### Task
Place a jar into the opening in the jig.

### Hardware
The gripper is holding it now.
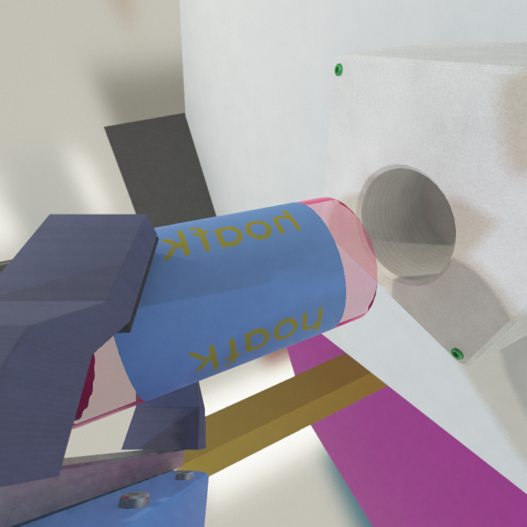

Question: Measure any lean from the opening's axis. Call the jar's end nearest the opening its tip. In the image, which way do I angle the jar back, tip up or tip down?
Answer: Tip up
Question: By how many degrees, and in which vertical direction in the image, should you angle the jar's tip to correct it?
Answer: 3° up
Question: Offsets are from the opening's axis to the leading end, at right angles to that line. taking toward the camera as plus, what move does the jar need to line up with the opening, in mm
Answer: -4.1 mm
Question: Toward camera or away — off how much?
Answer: 4.1 mm toward the camera.
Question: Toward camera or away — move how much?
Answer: 4.1 mm away from the camera.
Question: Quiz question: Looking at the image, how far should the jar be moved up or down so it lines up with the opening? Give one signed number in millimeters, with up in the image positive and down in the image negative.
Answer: +3.9 mm
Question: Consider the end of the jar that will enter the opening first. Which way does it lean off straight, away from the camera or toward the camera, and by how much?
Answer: Away from the camera, 6°
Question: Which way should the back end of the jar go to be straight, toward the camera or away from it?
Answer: Away from the camera, by 6°.
